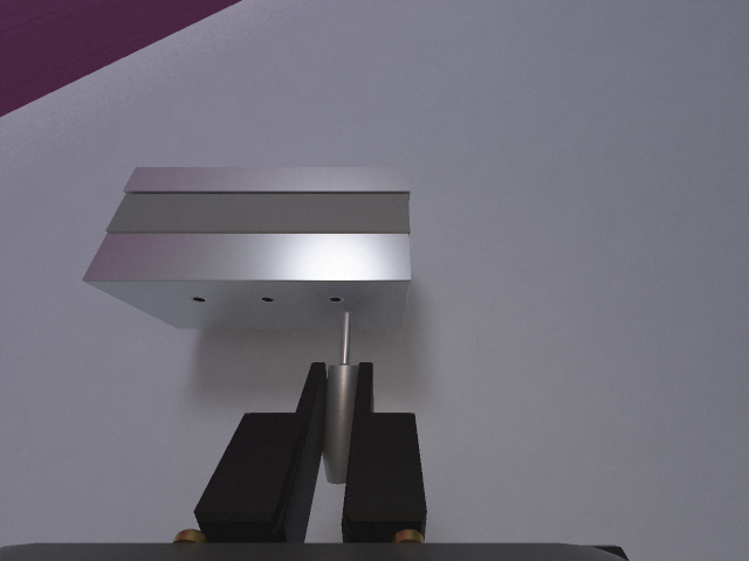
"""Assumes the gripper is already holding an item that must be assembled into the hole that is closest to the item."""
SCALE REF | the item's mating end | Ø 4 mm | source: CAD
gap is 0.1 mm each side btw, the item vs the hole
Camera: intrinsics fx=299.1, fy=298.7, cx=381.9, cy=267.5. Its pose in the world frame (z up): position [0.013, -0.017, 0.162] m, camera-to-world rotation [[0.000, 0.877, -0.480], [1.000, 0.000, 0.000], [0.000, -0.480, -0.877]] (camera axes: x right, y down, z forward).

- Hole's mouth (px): (335, 299)
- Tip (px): (347, 311)
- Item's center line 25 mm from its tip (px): (343, 387)
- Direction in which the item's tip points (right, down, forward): [0.02, -0.95, 0.31]
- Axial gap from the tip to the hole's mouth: 7 mm
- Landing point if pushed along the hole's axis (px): (348, 292)
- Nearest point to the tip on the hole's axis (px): (334, 318)
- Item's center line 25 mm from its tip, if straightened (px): (342, 387)
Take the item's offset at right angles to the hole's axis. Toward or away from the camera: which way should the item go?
Away from the camera
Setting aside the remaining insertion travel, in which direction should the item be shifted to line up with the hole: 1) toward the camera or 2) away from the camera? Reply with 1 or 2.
2
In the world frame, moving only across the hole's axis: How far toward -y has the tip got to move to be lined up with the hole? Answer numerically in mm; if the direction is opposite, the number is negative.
6
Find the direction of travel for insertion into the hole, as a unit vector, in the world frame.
[-1.00, 0.00, 0.00]
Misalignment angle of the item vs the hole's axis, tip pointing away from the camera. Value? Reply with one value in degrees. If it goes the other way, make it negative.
-11
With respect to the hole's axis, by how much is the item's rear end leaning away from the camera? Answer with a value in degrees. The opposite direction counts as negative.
11
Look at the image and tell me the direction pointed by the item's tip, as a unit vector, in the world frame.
[-0.98, 0.02, 0.18]
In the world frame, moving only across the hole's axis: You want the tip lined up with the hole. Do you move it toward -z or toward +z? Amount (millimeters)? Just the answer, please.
7 mm -z
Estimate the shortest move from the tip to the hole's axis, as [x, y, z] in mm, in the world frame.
[0.0, -5.5, -6.5]
